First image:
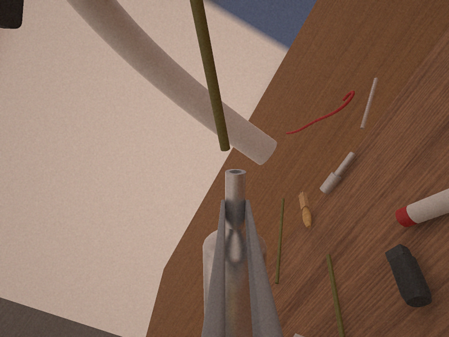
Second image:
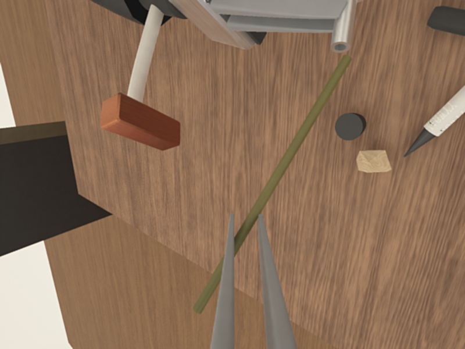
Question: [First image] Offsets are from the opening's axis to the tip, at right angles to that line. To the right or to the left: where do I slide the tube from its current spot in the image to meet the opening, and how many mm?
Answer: To the right, 5.5 mm
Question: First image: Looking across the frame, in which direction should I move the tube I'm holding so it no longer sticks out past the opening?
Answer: To the right.
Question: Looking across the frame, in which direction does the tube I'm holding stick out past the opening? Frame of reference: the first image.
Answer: To the left.
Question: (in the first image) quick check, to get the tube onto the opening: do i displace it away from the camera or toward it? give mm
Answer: toward the camera, 6.5 mm
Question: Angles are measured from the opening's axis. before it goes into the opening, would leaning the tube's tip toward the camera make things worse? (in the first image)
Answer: no
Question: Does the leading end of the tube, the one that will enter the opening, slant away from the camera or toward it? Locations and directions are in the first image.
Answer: away
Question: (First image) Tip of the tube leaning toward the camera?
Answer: No
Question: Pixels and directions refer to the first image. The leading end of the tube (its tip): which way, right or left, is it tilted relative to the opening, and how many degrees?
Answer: Right, 9°
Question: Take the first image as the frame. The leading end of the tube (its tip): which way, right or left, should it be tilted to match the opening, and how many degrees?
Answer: Left, 9°
